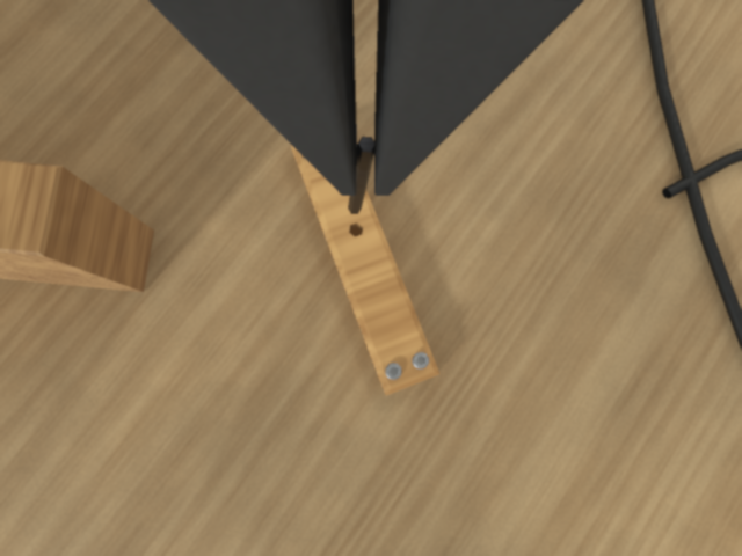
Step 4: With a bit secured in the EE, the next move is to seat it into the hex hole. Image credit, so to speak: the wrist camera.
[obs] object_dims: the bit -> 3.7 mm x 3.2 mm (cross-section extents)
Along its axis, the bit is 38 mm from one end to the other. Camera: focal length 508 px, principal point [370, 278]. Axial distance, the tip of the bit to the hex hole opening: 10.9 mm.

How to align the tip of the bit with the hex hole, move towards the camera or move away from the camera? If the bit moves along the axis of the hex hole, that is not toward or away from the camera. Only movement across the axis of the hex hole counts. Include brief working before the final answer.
Tip at [354, 208], hex hole at [356, 229]
Gap along the axis ≈ 10.9 mm
Pushed straight in, it lands at [354, 220]
Its miss has a component of 9.2 px away from the camera
Scale that way ≈ 3.39 px/mm
Offset = 9.2 / 3.39 = 2.7 mm
Answer: Towards

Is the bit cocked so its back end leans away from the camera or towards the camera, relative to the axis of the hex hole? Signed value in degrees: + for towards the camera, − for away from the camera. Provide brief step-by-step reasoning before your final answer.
Tip at [354, 208]
30 mm back along its center line: [363, 161]
If it were straight, that would be at [356, 164]
The difference has a component of 3.3 px away from the camera
At about 4.58 px/mm, that's 3.3 / 4.58 = 0.7 mm
Its back end leans asin(0.7 / 30) = 1° that way, so its tip points towards the camera
Answer: -1

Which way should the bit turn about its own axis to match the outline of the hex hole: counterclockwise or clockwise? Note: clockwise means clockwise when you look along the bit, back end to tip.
Counterclockwise

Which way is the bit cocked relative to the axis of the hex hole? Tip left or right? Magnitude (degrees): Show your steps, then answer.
Tip at [354, 208]
30 mm back along its center line: [363, 161]
If it were straight, that would be at [356, 164]
The difference has a component of 7.5 px right
At about 4.85 px/mm, that's 7.5 / 4.85 = 1.5 mm
Its back end leans asin(1.5 / 30) = 3° that way, so its tip points left
Answer: Left, 3 deg

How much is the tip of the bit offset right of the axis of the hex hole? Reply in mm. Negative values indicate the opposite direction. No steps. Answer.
-0.6

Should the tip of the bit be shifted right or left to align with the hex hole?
Right

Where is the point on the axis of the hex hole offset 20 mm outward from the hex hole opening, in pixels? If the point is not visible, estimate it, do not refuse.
[357, 208]
